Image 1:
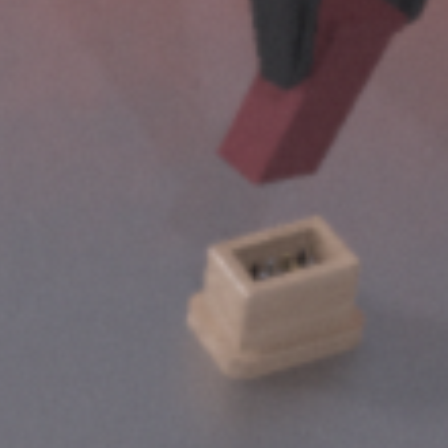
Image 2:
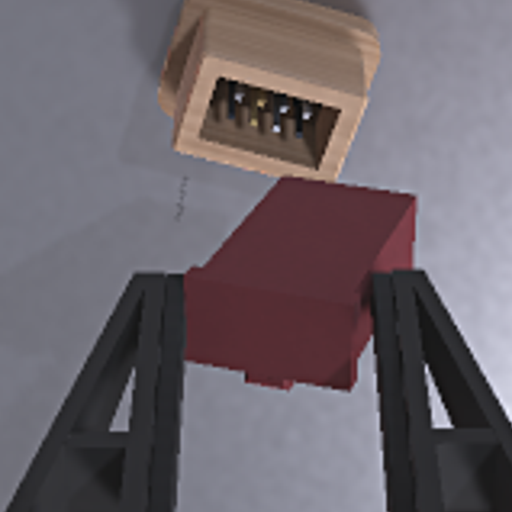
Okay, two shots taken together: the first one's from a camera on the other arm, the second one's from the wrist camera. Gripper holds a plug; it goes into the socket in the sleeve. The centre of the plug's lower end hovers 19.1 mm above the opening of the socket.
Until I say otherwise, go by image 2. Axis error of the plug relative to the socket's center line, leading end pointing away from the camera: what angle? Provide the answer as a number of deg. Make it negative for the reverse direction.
11
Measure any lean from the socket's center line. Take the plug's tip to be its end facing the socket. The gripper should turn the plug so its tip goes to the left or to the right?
So the tip goes to the left.
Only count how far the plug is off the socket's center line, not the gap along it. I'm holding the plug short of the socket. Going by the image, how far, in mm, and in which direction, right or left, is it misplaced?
7 mm, right
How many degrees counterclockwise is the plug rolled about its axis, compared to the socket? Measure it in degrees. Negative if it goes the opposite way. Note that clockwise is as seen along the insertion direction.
18
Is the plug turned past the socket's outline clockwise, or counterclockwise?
counterclockwise
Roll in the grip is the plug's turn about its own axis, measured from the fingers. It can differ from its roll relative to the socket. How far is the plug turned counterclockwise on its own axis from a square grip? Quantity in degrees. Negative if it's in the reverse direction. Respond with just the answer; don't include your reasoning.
-2
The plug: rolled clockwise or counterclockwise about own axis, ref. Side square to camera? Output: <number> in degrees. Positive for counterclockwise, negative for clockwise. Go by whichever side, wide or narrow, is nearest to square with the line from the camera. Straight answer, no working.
30
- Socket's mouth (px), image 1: (284, 254)
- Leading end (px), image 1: (265, 165)
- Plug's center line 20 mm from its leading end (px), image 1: (338, 29)
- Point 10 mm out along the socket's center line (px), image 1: (293, 196)
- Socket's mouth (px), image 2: (269, 123)
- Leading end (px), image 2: (348, 220)
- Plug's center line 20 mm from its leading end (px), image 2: (280, 314)
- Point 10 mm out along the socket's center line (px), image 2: (269, 175)
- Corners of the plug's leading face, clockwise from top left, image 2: (284, 173), (418, 193), (413, 266), (282, 245)
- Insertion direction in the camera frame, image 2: [0.01, -0.61, 0.79]
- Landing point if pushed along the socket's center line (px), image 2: (339, 117)
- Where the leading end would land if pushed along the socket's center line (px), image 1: (251, 278)
